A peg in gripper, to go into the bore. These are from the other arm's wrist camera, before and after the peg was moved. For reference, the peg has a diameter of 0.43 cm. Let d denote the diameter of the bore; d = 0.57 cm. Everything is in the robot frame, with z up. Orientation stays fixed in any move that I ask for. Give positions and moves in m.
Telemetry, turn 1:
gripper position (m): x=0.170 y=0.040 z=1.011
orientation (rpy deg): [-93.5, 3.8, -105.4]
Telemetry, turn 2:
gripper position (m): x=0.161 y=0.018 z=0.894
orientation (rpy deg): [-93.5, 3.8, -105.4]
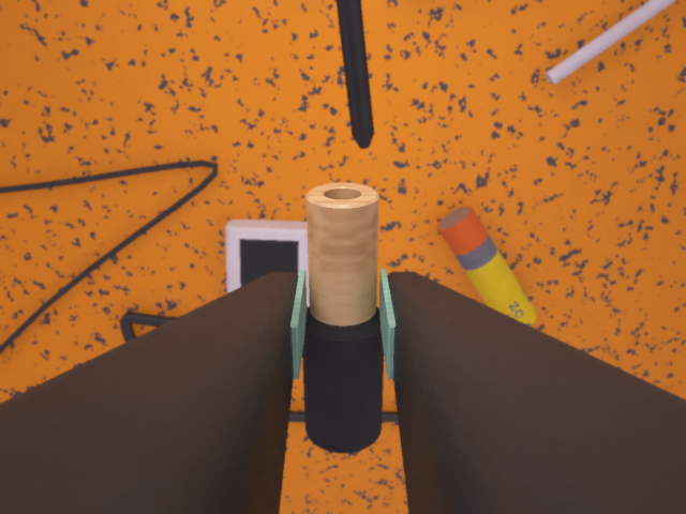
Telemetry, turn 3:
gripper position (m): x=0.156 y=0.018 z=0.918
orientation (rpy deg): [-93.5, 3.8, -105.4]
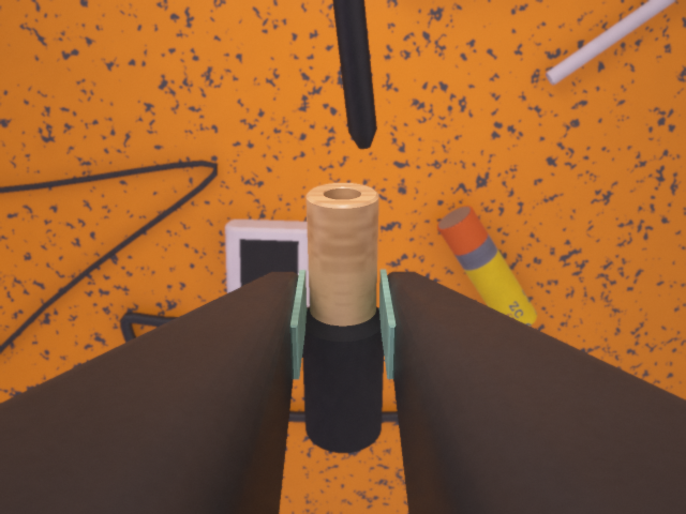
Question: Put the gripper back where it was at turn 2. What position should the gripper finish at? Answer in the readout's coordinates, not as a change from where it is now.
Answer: x=0.161 y=0.018 z=0.894
